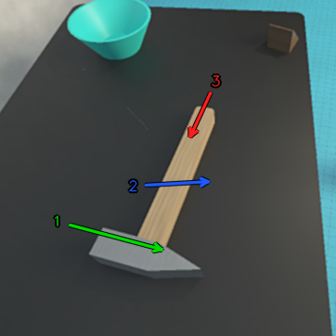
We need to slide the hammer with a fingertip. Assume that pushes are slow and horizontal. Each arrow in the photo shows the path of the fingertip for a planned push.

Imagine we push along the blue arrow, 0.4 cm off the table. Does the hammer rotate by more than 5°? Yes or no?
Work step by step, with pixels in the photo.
The push goes from [145, 185] to [208, 181].
In the photo, it goes mostly right.
The center of mass is at [145, 245].
The push's line passes above the center of mass.
Pushing right, above the center of mass, turns it clockwise.
Answer: Yes
